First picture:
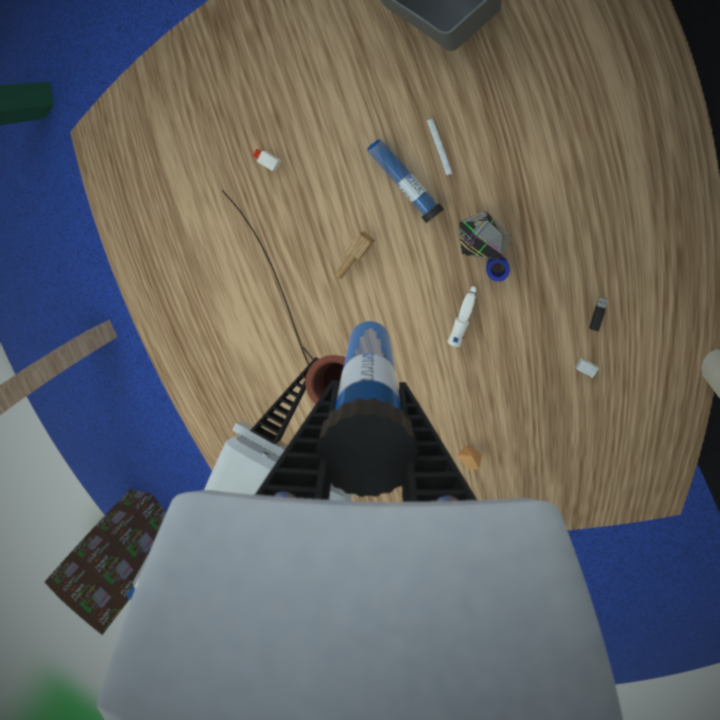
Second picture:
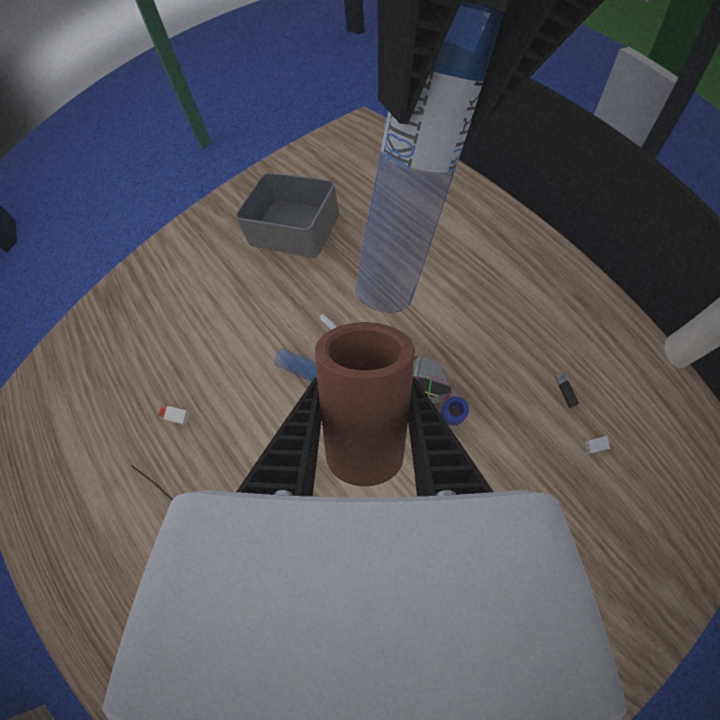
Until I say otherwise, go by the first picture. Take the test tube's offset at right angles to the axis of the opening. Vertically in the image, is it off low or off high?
High
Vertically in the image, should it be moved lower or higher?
Lower
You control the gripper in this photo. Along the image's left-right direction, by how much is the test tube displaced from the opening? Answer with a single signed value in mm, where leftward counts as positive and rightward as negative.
-20.6 mm
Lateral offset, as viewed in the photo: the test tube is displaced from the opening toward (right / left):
Right
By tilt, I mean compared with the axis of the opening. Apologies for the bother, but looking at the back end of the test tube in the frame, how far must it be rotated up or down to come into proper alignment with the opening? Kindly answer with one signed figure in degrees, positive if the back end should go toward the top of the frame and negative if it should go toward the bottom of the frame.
+20°
